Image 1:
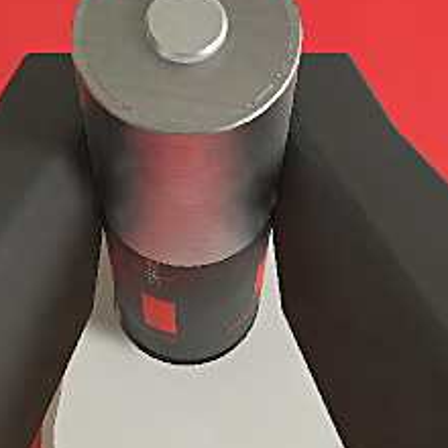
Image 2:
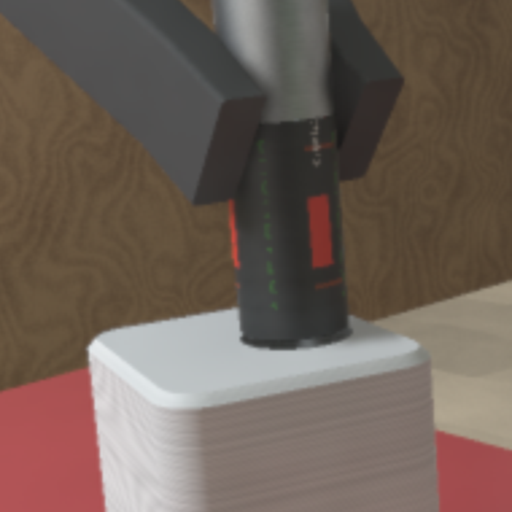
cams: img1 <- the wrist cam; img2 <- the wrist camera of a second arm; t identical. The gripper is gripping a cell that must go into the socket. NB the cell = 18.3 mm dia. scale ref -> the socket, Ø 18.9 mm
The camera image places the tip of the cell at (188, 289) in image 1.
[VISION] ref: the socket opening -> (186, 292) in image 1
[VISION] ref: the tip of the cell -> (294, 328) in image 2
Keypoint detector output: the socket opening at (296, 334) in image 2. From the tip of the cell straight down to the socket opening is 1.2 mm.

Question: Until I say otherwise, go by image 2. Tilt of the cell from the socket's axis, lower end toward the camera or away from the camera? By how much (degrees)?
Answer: 0 degrees
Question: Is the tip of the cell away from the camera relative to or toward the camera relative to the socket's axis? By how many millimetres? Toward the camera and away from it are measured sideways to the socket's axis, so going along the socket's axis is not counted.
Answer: toward, 0.1 mm
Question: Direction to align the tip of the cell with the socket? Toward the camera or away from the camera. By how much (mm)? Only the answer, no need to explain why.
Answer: away, 0.1 mm
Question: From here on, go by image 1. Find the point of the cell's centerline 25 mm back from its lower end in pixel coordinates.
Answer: (187, 216)
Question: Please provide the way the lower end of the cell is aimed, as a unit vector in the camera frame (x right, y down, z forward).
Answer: [0.00, 0.48, 0.88]
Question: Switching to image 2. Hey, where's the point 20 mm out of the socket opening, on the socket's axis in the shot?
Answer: (287, 217)
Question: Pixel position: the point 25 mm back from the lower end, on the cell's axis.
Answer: (283, 180)
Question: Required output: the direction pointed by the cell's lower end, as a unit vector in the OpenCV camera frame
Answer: [0.09, 0.98, 0.18]
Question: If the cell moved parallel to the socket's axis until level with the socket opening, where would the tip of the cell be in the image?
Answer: (295, 335)
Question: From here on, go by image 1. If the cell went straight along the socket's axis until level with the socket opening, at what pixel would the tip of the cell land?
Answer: (188, 292)
